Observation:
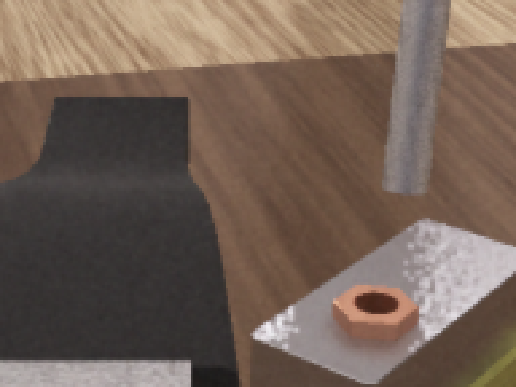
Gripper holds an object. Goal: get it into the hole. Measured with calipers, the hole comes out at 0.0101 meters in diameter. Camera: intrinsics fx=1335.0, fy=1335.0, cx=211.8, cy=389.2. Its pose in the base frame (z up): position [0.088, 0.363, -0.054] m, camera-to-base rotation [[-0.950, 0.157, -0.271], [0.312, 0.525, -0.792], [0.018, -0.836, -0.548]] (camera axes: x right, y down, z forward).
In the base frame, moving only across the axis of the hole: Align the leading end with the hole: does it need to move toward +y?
yes
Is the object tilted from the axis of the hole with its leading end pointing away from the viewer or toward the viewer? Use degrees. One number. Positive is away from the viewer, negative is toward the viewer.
-12
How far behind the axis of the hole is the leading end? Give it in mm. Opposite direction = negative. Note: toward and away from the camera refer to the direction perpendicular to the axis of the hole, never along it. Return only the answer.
7.8
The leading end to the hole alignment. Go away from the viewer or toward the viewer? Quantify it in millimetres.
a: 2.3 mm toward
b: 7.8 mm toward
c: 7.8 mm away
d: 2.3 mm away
b
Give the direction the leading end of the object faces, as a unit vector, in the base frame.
[0.11, 0.19, -0.98]
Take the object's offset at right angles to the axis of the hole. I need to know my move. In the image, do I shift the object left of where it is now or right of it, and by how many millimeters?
Left of it, 3.6 mm
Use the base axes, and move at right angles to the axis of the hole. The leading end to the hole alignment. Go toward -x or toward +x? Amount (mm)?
6.7 mm +x
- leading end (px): [404, 189]
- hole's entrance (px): [376, 303]
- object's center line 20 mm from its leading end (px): [415, 95]
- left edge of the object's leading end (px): [381, 187]
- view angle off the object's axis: 78°
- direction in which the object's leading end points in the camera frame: [-0.07, 0.93, 0.36]
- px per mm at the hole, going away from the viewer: 2.2
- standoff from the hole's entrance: 24.0 mm
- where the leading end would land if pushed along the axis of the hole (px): [394, 287]
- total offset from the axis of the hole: 8.6 mm
